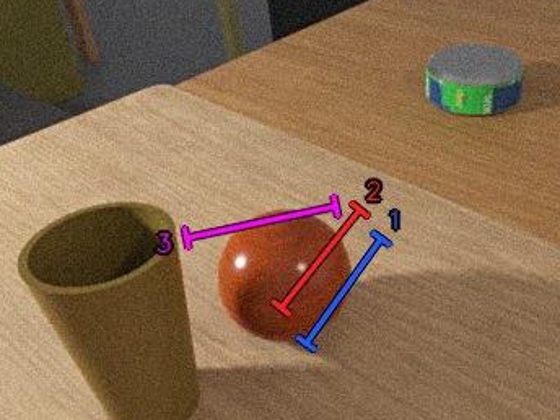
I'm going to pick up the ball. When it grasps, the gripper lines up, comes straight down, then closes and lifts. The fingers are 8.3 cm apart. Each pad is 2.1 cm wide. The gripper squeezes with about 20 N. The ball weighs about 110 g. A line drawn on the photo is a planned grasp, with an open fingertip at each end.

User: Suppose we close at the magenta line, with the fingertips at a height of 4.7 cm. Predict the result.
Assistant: It slips out as the fingers close.
